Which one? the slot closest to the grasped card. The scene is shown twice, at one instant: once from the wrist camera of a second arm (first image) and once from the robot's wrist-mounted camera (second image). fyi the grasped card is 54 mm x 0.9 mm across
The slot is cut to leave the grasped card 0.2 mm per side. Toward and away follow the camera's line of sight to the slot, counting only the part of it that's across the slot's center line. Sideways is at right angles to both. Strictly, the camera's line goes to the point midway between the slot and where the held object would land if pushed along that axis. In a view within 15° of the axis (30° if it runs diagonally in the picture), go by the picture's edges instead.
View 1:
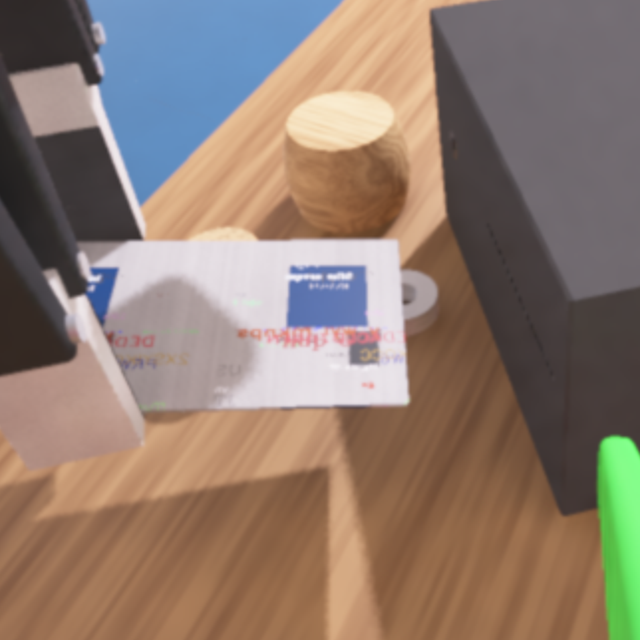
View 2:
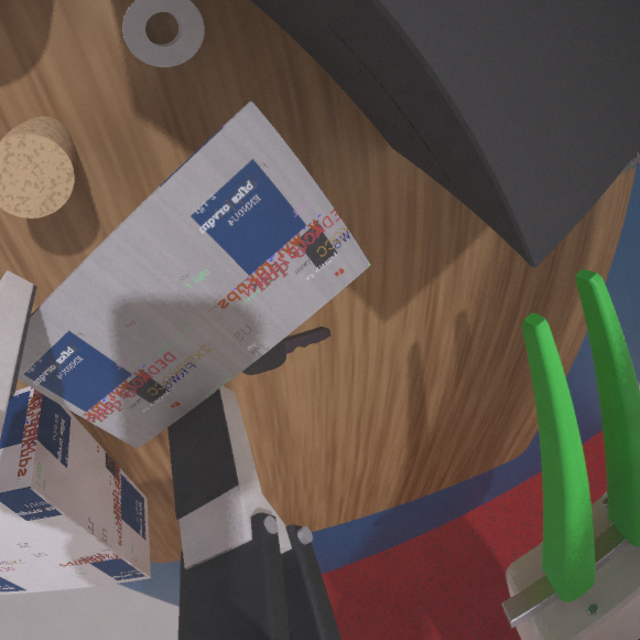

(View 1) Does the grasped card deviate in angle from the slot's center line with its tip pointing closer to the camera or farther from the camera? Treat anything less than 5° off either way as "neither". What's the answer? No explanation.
neither
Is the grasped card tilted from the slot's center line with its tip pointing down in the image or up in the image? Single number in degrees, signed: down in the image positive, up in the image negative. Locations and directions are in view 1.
11
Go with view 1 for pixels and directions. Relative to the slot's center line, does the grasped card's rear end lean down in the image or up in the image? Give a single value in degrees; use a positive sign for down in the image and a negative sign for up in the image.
-11
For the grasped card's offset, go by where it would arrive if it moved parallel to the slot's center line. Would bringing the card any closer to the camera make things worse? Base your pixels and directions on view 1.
No
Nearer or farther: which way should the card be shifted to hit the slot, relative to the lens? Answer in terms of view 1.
Nearer
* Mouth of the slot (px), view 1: (518, 296)
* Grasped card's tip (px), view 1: (402, 315)
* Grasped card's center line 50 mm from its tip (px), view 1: (177, 319)
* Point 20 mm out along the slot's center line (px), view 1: (434, 313)
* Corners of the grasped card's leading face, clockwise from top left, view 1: (398, 243), (408, 398), (408, 401), (398, 246)
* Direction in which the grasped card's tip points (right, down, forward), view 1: [0.99, -0.02, 0.12]
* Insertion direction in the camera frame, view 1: [0.97, -0.21, 0.14]
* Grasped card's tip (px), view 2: (321, 191)
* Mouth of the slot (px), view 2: (403, 114)
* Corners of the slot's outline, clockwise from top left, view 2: (329, 27), (332, 28), (454, 187), (451, 185)
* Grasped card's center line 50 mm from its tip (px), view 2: (164, 328)
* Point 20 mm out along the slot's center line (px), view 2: (346, 173)
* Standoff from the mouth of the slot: 27 mm
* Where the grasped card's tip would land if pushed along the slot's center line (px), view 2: (400, 109)
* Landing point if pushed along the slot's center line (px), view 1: (516, 291)
